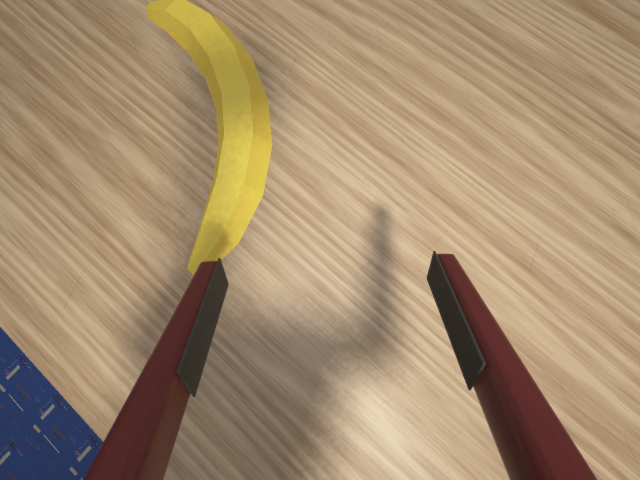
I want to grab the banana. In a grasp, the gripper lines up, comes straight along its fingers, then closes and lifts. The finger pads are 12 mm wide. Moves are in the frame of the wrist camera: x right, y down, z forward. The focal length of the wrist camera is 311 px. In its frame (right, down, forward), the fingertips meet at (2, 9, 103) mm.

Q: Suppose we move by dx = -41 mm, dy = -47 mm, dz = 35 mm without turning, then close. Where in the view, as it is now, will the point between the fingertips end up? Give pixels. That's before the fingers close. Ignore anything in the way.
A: (232, 155)

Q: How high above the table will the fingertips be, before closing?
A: 31 mm

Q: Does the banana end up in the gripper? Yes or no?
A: No

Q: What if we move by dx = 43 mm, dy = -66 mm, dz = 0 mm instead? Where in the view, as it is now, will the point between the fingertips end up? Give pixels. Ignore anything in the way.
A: (454, 69)

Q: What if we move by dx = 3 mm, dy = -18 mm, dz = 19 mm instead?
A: (334, 216)
